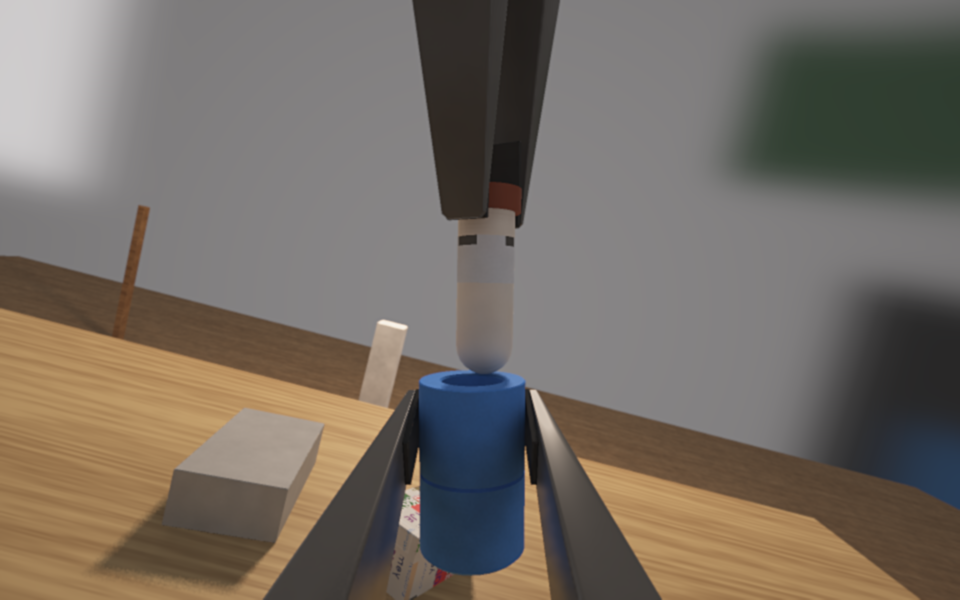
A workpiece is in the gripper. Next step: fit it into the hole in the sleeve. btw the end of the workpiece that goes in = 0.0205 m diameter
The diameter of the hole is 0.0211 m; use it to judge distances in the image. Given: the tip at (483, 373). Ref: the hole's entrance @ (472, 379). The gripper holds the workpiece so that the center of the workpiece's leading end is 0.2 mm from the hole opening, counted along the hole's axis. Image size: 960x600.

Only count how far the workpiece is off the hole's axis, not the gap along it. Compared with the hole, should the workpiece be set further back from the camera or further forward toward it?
Further forward

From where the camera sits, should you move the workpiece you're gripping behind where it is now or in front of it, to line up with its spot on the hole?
In front

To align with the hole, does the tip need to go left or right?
Left

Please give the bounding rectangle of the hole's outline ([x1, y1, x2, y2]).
[441, 373, 502, 385]

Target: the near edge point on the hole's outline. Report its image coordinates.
(471, 385)

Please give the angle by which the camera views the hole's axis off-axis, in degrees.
79°

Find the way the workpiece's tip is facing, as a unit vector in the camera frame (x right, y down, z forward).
[-0.02, 1.00, 0.03]

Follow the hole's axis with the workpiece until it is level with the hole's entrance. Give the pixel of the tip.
(483, 373)
